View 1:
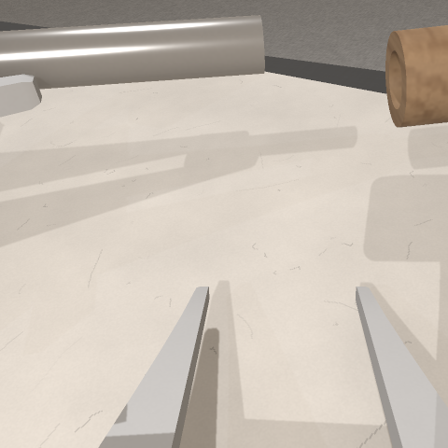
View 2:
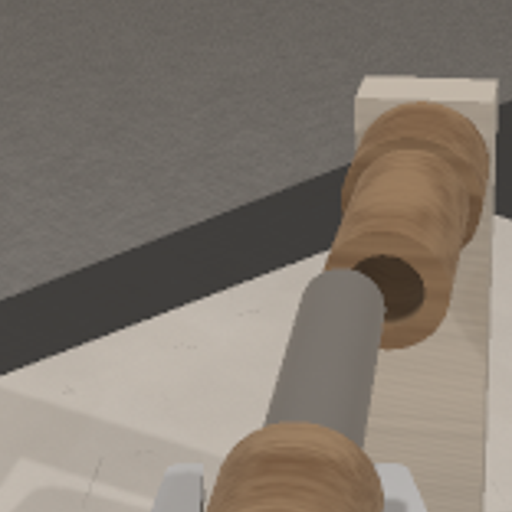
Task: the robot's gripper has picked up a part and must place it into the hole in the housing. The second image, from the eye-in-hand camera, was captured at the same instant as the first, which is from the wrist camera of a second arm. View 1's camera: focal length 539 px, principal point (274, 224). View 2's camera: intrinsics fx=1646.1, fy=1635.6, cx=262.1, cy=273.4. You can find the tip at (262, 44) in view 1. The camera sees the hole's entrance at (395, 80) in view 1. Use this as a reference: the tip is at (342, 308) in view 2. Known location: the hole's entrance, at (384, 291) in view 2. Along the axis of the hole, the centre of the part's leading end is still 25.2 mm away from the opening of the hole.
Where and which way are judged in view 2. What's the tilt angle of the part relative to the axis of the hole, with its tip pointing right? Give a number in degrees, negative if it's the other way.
-3
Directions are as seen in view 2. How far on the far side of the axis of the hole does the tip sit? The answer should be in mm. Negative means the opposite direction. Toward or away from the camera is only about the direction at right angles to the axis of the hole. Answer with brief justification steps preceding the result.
View 2: tip at (342, 308), hole at (384, 291)
View 1: tip at (262, 44), hole at (395, 80)
Let g be the gap along the axis, d the offset away from view 2's camera, and s the offset to the right in view 2
s ≈ -4.6 mm
In view 2 it looks 3.5 mm out along the axis: 0.43 g + 0.9 d + 0.02 s = 3.5
In view 1 it looks 24.3 mm out along the axis: 0.98 g + 0.14 d - 0.16 s = 24.3
Solving: g = 25.2 mm, d = -8.0 mm
So: -8.0
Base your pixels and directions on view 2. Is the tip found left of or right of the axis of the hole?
Left
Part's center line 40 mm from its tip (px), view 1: (46, 59)
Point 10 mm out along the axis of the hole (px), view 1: (344, 85)
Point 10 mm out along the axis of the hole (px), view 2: (375, 322)
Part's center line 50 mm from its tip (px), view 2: (299, 497)
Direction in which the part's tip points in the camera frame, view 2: [0.13, -0.35, 0.93]
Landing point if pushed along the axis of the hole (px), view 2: (369, 231)
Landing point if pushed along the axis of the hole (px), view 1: (394, 30)
